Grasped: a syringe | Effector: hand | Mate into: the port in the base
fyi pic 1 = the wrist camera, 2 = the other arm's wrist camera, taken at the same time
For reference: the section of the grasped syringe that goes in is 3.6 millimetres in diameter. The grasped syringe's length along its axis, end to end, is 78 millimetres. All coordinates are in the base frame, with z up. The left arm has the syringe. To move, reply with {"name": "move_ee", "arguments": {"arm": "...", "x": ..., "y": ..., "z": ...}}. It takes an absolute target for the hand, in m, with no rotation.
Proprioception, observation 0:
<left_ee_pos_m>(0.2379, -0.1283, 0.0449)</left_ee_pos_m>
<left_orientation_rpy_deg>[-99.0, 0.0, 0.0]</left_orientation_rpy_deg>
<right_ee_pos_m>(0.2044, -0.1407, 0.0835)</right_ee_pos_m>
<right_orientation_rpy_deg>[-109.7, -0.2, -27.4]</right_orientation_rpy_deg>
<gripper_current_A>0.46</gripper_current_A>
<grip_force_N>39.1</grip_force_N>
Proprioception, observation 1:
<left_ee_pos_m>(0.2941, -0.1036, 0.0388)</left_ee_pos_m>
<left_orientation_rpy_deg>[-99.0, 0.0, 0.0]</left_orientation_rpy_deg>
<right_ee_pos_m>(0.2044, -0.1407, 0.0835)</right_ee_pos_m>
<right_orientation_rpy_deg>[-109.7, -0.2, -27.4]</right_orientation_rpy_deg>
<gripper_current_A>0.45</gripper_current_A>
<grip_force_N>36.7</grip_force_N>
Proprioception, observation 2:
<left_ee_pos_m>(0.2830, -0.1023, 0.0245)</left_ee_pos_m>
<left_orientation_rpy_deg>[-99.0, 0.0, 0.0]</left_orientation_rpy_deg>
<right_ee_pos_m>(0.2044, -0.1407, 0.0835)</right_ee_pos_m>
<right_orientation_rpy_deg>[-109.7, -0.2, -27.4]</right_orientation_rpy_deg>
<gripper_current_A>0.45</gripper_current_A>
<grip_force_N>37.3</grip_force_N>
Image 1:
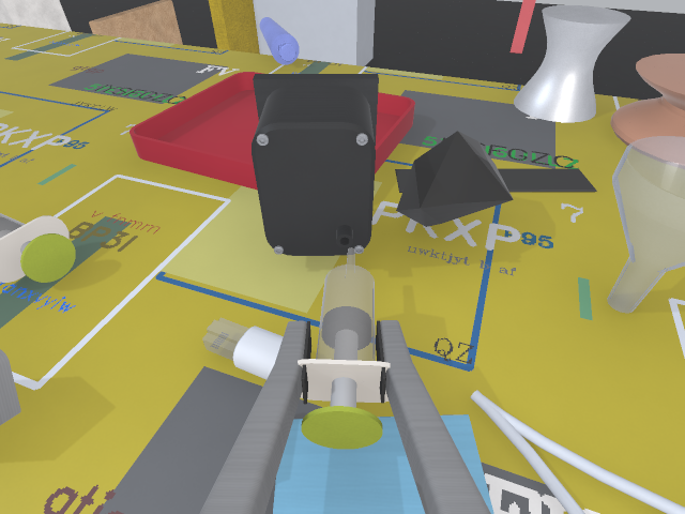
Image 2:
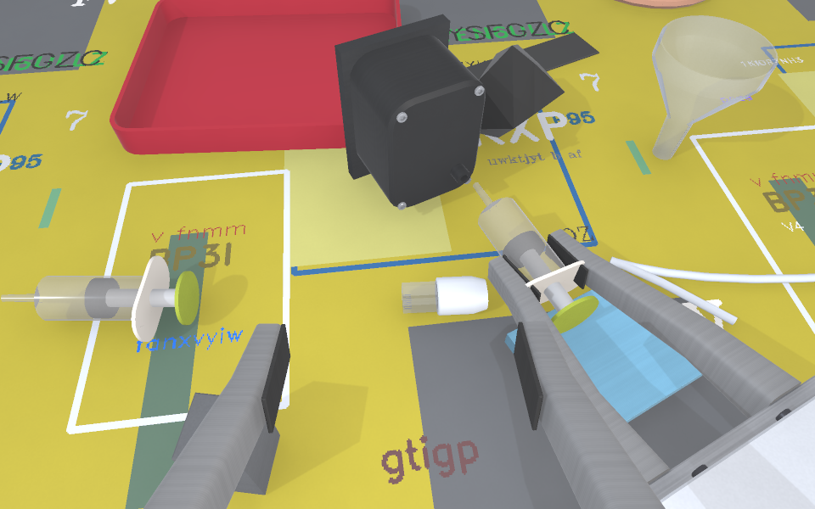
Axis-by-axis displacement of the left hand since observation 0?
(0.0451, 0.0260, -0.0204)

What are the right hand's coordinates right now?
(0.2044, -0.1407, 0.0835)
